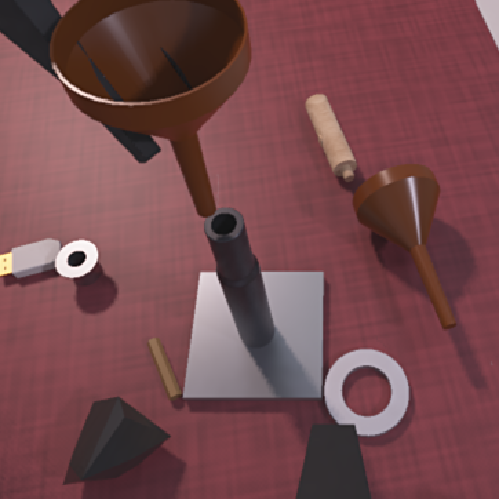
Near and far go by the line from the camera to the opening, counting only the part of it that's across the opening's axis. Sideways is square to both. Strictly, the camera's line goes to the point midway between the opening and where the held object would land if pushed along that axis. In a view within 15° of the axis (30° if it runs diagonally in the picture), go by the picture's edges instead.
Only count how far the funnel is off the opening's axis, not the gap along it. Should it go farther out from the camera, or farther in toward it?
Farther in toward the camera, 2.4 mm.

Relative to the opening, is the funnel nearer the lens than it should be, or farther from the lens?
Farther

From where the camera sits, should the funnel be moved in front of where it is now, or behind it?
in front

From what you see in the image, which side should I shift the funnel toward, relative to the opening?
The right

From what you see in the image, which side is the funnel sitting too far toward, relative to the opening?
The left

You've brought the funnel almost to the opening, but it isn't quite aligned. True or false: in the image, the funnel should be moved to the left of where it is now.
False
